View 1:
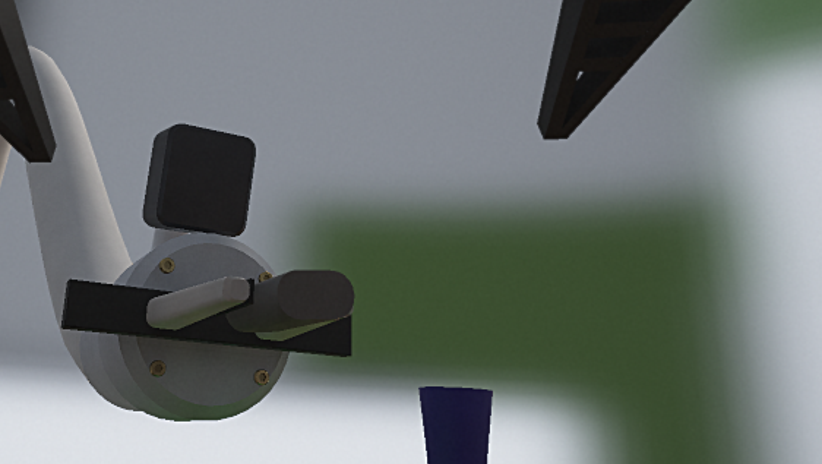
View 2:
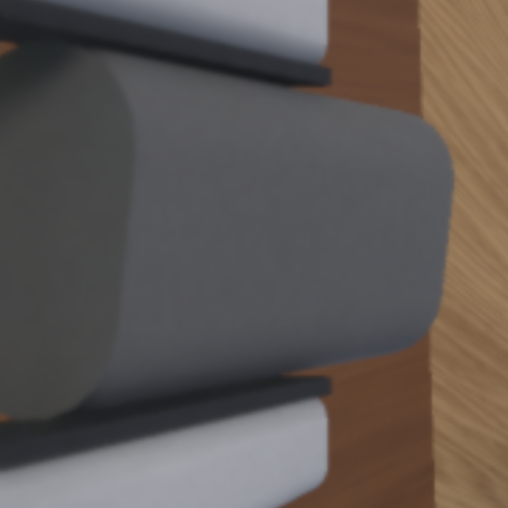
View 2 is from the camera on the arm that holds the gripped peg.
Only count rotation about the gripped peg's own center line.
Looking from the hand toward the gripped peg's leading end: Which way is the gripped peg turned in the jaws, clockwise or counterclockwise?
Clockwise

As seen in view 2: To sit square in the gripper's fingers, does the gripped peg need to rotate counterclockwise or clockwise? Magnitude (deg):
Counterclockwise, 6°

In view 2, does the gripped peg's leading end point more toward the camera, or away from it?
Away
